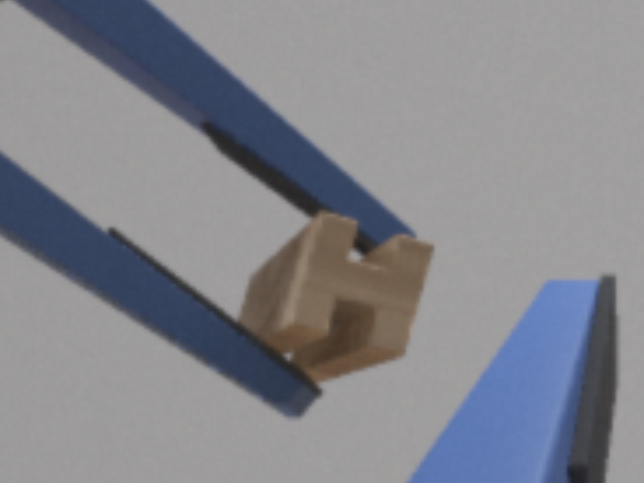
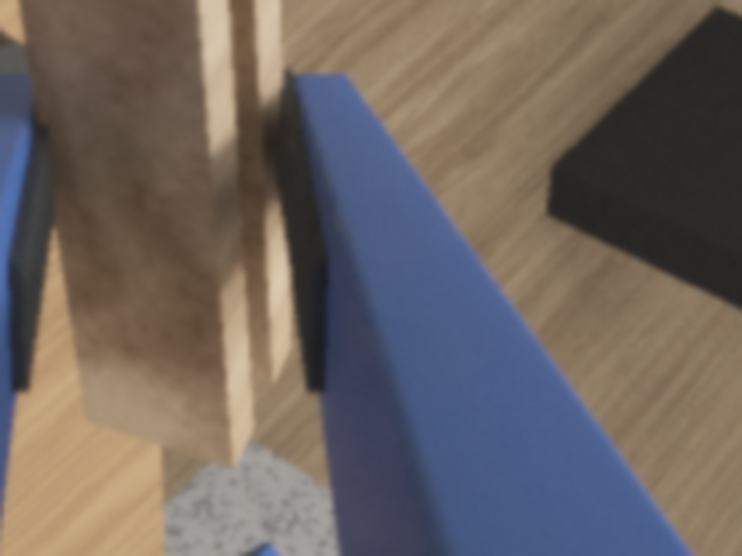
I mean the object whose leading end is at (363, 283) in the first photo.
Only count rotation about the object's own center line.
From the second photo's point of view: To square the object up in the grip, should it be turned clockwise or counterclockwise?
counterclockwise
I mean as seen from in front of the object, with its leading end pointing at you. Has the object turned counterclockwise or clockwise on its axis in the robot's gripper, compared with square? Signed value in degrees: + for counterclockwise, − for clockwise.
23
